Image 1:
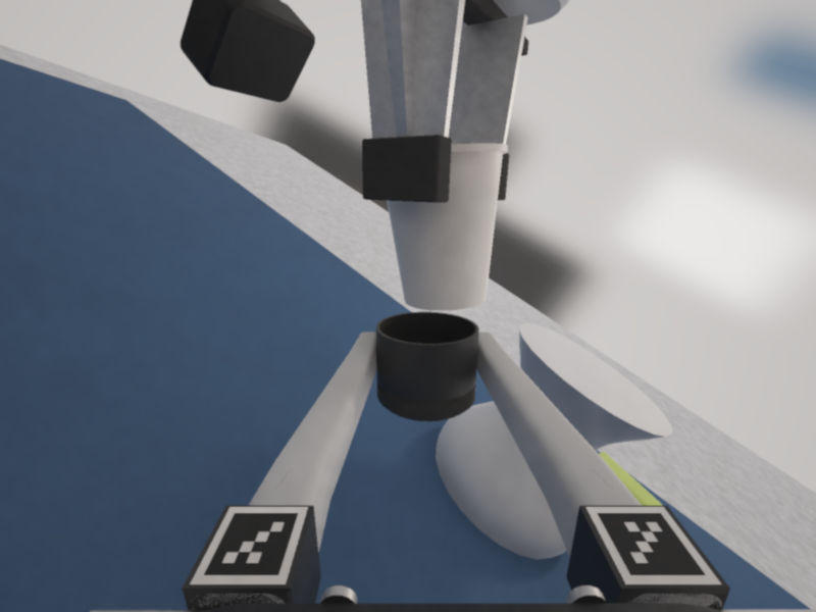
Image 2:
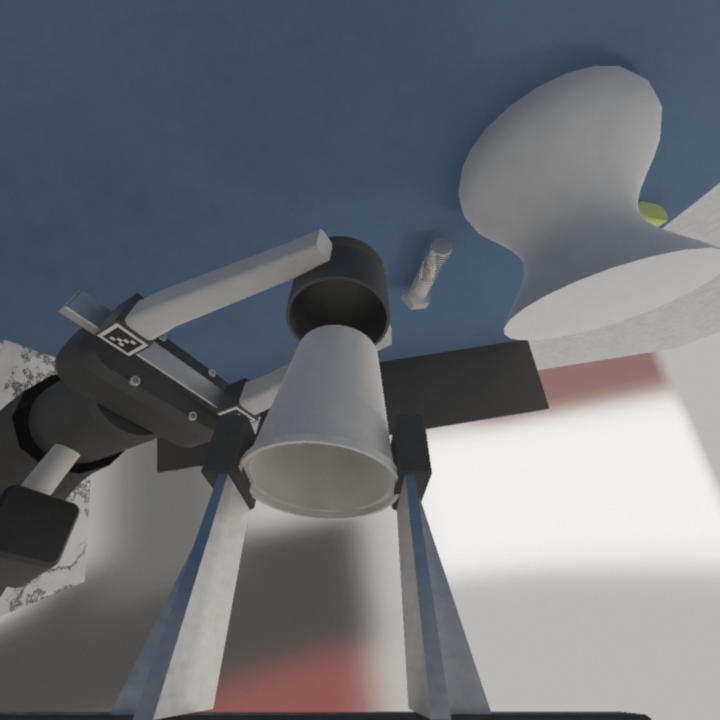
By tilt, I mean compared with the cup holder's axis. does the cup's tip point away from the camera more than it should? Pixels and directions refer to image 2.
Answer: yes
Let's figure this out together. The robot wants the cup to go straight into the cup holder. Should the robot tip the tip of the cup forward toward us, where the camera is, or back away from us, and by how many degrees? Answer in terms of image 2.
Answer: Forward toward us, 2 degrees.
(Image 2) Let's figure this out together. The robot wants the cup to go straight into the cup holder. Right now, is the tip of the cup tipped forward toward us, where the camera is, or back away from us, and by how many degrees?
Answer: Back away from us, 2 degrees.
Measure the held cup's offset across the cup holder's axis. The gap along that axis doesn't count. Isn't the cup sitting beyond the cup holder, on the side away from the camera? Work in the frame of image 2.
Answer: Yes
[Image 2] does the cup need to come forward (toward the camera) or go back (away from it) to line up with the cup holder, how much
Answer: forward, 7.1 mm
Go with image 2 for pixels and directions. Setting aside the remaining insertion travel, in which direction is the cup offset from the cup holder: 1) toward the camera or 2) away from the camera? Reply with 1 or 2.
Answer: 2
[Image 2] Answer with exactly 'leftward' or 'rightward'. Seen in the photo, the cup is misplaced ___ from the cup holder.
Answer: rightward
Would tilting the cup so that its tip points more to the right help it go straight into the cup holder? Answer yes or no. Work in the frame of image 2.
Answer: no
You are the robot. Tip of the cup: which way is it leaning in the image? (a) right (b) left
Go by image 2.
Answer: a
